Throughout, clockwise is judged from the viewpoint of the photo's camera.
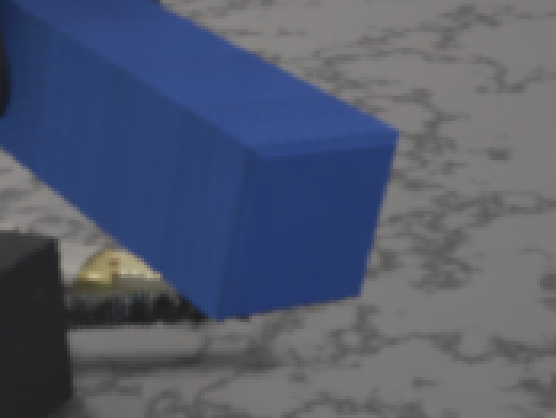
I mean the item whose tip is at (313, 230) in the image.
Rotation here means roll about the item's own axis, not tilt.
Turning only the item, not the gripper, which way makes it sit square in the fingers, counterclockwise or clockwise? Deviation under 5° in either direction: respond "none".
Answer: counterclockwise
